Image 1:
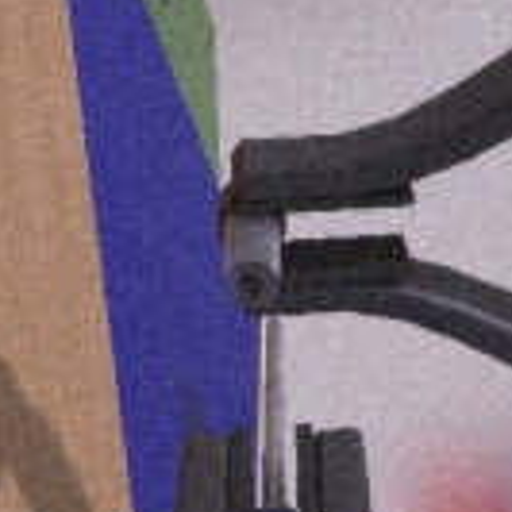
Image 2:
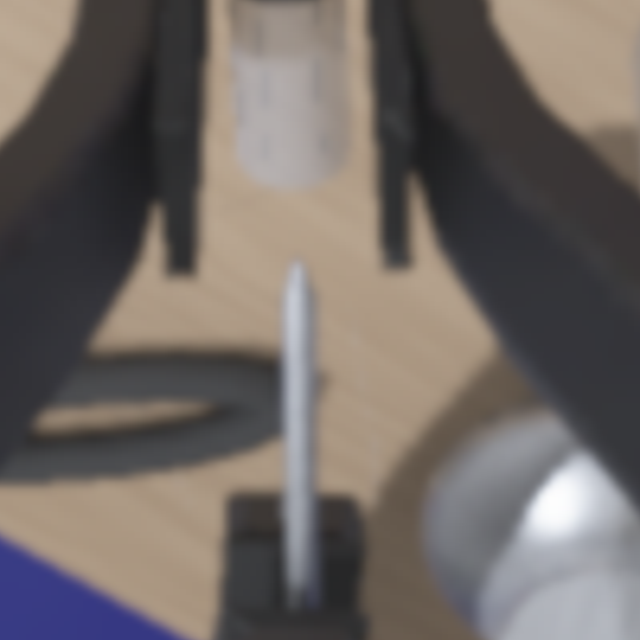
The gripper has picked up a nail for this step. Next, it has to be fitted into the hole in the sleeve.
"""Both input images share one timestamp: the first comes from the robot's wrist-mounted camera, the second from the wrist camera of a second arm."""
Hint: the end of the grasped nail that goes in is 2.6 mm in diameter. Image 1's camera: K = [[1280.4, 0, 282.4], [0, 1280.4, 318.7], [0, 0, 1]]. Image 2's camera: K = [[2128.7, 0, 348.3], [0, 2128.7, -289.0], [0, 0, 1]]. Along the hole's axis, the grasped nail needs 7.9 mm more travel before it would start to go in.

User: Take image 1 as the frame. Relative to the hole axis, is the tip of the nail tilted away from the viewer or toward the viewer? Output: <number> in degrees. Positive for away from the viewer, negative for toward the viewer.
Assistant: 2
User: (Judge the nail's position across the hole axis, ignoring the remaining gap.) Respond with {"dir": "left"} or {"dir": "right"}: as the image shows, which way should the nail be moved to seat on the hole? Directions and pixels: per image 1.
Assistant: {"dir": "left"}
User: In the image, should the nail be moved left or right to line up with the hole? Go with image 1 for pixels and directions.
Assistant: Left
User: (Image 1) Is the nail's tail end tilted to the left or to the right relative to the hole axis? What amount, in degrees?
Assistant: 0°
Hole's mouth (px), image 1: (251, 285)
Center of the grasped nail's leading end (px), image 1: (273, 312)
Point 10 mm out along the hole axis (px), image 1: (250, 320)
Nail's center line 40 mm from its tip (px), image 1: (274, 481)
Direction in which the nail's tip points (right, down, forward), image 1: [-0.01, -0.52, 0.85]
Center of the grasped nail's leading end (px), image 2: (298, 258)
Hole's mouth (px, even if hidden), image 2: (294, 150)
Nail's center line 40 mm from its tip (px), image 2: (303, 597)
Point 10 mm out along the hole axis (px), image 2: (298, 246)
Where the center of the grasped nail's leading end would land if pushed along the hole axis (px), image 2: (294, 180)
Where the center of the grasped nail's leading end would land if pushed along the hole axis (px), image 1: (273, 284)
